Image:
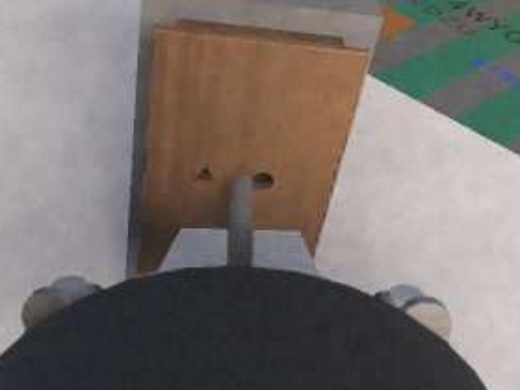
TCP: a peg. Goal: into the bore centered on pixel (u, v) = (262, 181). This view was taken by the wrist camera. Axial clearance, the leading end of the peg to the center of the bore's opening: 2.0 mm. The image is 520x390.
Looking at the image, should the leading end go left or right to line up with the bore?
Right
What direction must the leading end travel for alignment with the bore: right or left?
Right
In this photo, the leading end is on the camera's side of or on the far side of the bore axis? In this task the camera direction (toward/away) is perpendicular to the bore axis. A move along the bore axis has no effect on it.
Camera's side
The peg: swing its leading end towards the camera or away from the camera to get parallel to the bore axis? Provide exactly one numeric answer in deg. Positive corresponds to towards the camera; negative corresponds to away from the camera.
1
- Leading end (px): (242, 184)
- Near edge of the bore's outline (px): (261, 172)
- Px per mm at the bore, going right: 5.1
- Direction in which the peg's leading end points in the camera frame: [0.01, -0.59, 0.81]
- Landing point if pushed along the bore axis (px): (242, 177)
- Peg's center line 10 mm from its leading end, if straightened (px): (243, 222)
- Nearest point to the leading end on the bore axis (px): (262, 188)
